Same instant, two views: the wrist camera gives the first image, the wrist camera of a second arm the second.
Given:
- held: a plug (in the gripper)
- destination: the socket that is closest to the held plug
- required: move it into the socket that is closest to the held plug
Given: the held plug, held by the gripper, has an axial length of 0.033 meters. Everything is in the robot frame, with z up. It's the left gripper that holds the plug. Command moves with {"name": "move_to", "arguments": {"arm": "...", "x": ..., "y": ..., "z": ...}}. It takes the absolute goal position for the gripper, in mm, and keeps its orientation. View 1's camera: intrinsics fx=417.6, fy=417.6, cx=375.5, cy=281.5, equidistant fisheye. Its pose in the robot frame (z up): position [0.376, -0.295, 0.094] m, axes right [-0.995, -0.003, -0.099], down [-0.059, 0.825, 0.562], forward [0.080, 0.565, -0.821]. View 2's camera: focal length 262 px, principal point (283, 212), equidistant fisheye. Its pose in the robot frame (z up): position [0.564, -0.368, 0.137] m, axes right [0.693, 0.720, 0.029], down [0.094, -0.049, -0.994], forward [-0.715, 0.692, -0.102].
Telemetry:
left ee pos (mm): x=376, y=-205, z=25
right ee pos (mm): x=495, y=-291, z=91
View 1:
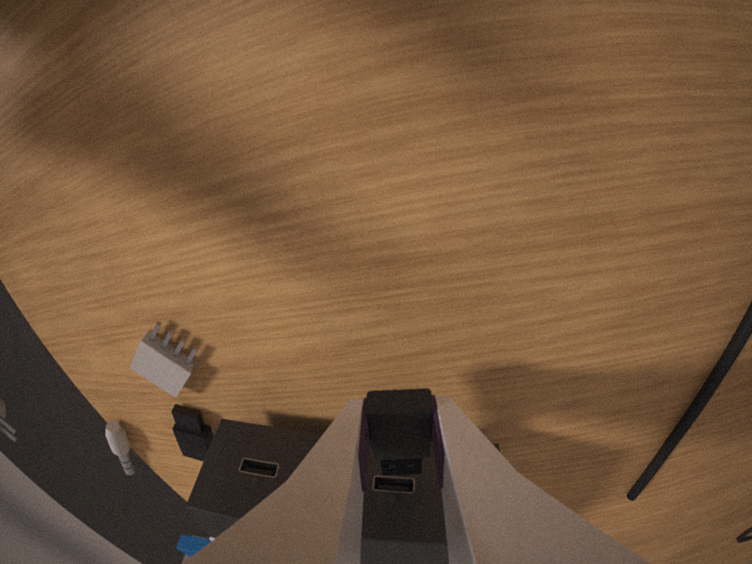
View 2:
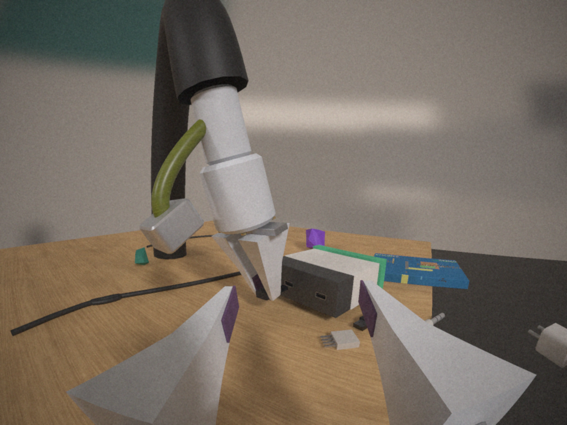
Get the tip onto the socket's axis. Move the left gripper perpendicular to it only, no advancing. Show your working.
Now at x=376, y=-205, z=25
Move by x=2, y=0, z=3
x: 376 + 2 = 378
y: -205 + 0 = -205
z: 25 + 3 = 28
=> {"name": "move_to", "arguments": {"arm": "left", "x": 378, "y": -205, "z": 28}}
